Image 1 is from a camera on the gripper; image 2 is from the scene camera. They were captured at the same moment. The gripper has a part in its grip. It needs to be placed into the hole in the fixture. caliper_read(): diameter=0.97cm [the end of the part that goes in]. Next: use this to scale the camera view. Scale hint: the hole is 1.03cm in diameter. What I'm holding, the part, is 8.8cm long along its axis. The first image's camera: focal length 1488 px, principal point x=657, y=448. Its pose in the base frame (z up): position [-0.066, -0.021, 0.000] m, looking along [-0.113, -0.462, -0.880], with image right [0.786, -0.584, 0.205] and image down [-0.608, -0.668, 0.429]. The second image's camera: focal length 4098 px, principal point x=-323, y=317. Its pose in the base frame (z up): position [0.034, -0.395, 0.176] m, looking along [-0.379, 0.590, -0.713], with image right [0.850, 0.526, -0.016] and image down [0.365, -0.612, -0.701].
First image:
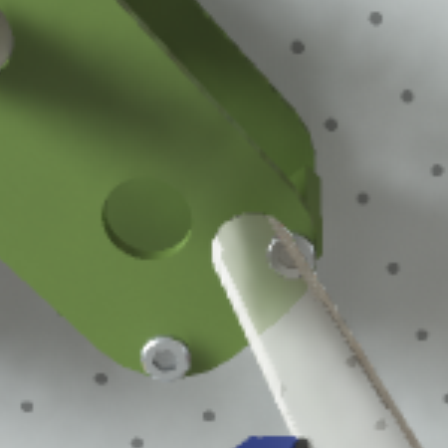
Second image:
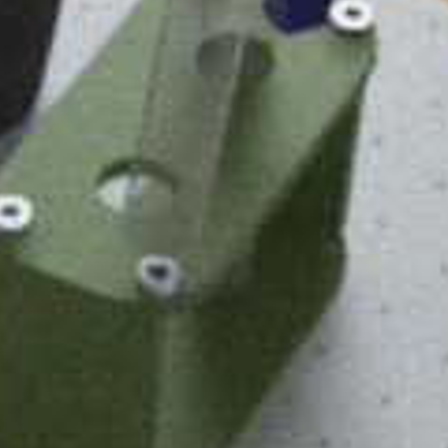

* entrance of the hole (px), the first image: x=147, y=219
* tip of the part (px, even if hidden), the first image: x=251, y=249
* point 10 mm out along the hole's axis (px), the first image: x=138, y=245
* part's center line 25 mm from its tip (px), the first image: x=292, y=325
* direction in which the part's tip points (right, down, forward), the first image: [-0.39, -0.43, 0.81]
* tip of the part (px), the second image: x=159, y=229
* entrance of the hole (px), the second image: x=137, y=185
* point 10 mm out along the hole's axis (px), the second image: x=142, y=126
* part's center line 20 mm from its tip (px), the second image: x=180, y=134
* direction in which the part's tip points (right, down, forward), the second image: [-0.03, 0.55, 0.84]
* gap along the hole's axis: 4.2 mm
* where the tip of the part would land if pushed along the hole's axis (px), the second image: x=157, y=253
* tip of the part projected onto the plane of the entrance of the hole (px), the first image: x=253, y=238
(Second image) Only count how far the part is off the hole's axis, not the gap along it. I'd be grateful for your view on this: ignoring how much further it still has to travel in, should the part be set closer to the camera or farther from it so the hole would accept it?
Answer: farther
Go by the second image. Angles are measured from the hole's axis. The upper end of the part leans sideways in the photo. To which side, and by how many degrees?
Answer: Right, 4°
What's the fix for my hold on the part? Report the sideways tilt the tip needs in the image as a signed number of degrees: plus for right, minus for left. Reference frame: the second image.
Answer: 4°
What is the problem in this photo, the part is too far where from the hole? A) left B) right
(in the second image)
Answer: B
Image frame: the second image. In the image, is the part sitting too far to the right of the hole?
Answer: Yes
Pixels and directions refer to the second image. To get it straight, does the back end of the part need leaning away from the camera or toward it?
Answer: Away from the camera
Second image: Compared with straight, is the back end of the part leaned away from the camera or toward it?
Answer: Toward the camera
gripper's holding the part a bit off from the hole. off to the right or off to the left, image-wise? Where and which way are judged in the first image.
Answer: to the right
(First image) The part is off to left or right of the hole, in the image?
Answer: Right
